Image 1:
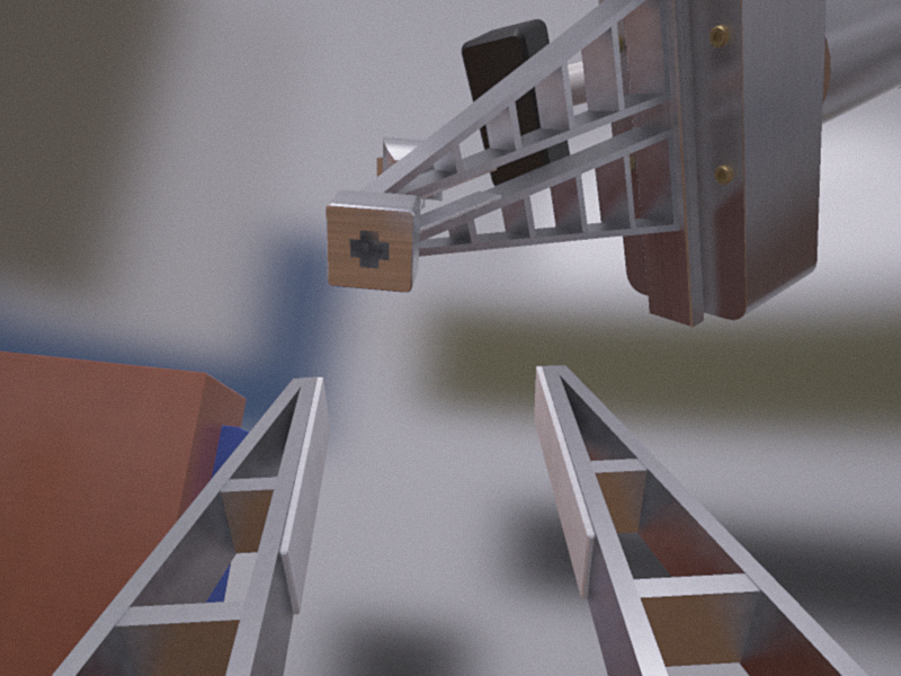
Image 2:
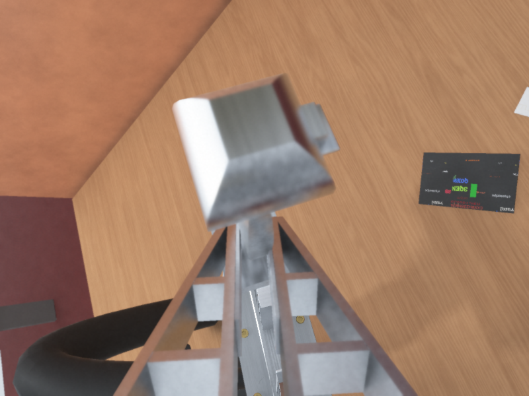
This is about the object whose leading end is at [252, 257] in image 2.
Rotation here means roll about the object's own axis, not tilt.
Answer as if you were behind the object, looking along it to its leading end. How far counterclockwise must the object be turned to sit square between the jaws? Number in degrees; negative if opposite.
-15
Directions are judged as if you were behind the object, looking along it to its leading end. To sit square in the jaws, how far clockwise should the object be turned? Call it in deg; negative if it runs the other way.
15
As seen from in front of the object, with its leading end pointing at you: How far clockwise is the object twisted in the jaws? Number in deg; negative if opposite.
15
